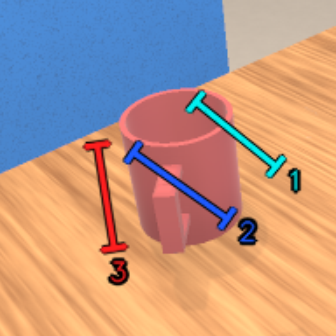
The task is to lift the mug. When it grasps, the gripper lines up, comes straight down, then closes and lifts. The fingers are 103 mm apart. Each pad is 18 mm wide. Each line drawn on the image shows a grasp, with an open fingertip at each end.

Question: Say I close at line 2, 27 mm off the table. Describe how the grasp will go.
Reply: It's held firmly, and lifts cleanly.
